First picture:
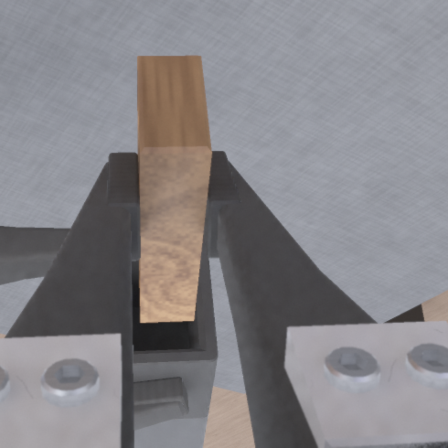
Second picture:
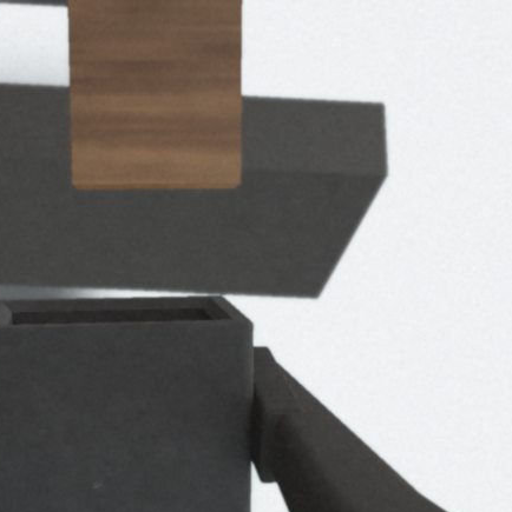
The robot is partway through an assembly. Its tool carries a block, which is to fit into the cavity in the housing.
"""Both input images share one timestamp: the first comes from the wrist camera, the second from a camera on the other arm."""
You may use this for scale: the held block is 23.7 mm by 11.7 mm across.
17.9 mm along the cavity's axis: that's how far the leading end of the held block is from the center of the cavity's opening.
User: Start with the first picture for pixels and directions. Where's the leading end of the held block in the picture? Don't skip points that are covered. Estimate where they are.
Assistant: [164, 277]

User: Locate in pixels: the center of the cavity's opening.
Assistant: [160, 293]

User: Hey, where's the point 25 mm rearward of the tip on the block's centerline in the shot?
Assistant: [167, 212]

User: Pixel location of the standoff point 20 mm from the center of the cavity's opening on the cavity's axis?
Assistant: [161, 248]

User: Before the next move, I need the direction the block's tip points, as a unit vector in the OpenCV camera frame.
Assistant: [-0.06, 0.64, 0.77]

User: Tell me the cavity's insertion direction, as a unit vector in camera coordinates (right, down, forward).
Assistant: [-0.06, 0.64, 0.77]

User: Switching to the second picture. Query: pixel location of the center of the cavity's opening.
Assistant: [110, 310]

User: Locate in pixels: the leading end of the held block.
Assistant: [153, 187]

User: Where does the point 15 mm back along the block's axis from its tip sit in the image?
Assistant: [152, 81]

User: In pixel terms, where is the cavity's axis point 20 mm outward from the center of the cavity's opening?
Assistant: [108, 173]

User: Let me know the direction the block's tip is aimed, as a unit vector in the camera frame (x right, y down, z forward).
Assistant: [0.01, 0.98, 0.20]

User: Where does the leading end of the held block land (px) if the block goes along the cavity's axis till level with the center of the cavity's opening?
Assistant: [154, 308]

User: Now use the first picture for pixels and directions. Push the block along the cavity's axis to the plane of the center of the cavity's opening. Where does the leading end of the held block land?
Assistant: [163, 315]

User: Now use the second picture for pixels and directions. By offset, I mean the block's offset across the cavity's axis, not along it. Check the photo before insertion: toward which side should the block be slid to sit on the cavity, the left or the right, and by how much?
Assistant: The left, 6.5 mm

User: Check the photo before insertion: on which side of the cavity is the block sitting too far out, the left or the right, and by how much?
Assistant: The right, 6.5 mm

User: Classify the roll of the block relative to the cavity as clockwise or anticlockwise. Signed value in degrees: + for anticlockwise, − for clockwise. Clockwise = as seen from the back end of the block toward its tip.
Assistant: 0

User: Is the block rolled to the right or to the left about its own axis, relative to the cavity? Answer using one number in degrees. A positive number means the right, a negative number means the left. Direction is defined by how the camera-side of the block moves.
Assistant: 0

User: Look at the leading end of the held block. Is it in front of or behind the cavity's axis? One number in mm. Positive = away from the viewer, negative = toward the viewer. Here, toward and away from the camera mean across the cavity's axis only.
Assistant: +1.0

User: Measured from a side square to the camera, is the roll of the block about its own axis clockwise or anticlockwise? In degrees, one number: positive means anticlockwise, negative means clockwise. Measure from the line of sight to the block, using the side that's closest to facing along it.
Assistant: +5
